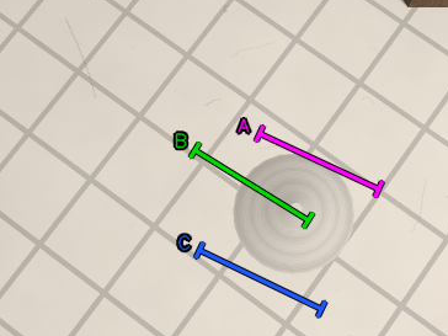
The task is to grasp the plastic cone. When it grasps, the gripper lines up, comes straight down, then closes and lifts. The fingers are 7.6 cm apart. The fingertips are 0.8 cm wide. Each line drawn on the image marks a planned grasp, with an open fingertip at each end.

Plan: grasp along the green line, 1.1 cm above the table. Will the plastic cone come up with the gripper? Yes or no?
No
